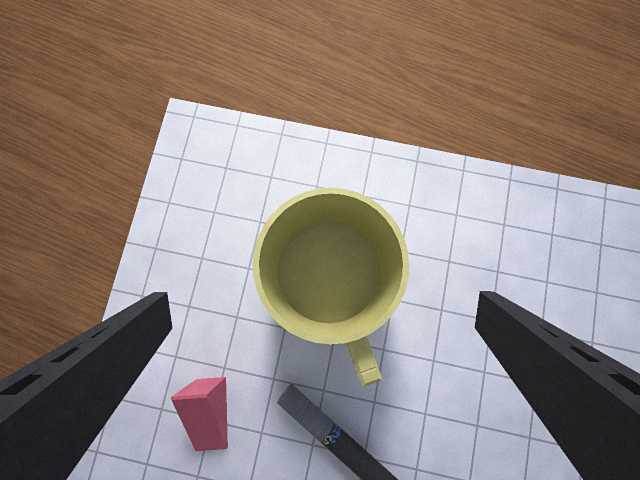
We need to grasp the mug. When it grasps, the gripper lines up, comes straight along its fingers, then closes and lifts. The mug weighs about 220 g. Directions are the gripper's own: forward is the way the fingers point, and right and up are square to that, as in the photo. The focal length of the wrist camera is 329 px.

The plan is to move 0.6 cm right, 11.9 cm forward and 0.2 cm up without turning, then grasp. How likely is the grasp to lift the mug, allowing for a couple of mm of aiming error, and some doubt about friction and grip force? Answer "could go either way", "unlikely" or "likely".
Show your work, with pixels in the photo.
Open fingertips: [262, 217] and [403, 216]
Their height above the table: 5.3 cm
Way in: clear.
The fingers overlap it by 3.1 cm from their tips.
Width at the pads: 8.1 cm
Once gripped, the pads press on it about 25° from head-on.
Weight: about 220 g
Center of mass: [332, 276]
The pads can hold that.
Answer: likely
